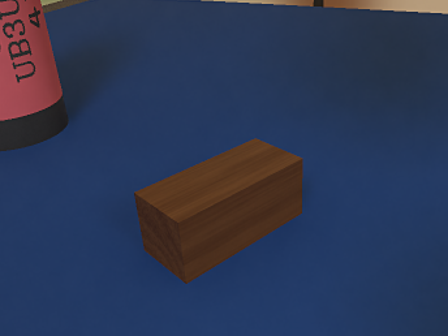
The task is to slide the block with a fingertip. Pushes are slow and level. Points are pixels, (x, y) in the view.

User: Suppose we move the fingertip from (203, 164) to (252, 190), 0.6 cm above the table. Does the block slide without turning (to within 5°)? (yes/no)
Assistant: no
